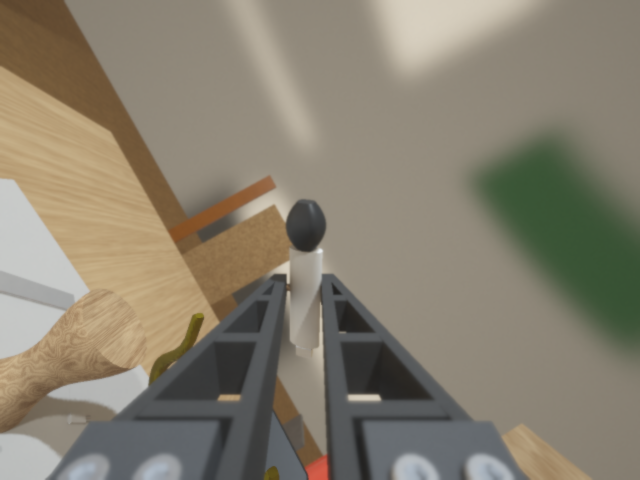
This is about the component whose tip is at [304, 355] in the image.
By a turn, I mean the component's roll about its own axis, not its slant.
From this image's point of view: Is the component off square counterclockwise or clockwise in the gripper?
clockwise
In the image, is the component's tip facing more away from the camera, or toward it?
away
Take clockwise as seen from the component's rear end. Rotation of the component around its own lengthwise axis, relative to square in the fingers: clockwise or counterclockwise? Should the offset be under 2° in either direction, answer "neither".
clockwise
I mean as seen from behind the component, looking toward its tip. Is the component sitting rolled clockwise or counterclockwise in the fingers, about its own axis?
clockwise
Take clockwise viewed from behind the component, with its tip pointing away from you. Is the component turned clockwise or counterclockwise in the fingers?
clockwise
